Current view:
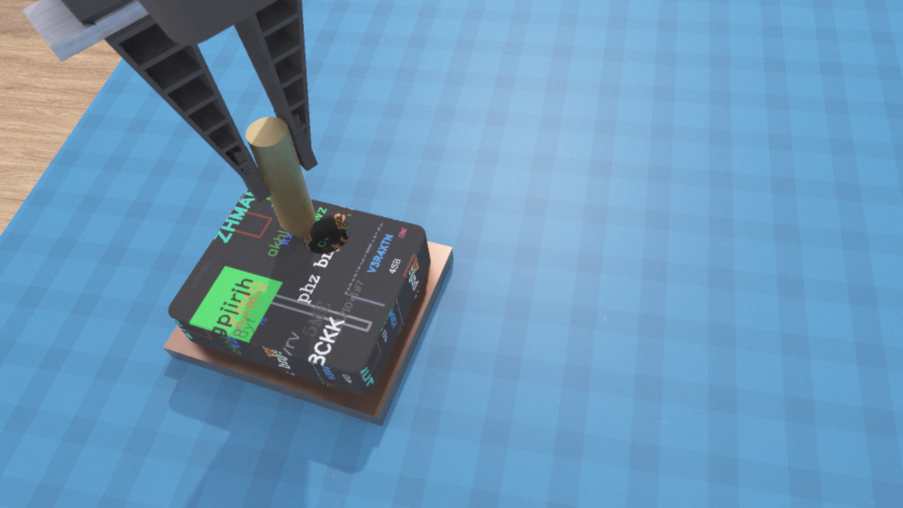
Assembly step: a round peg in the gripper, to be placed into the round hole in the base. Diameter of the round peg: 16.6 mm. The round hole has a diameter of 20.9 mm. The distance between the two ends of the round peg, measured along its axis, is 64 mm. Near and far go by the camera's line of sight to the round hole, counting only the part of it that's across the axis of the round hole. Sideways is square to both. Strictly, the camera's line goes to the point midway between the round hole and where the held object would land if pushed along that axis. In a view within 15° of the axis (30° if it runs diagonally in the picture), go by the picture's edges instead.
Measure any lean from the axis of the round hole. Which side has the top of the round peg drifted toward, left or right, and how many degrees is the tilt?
Right, 3°

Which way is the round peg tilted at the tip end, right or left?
Left

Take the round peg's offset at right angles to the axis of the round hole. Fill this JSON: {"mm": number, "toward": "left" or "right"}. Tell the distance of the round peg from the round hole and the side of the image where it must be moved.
{"mm": 10, "toward": "right"}

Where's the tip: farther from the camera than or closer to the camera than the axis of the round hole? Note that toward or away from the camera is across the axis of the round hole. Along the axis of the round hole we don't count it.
farther

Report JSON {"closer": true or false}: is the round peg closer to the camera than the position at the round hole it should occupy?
{"closer": false}
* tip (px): (302, 231)
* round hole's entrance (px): (326, 234)
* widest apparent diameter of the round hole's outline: 46 px
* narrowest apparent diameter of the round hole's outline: 35 px
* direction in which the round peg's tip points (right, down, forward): [0.04, 0.59, 0.81]
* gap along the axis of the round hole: 0 mm
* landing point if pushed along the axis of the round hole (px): (302, 232)
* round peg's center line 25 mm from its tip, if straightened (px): (287, 197)
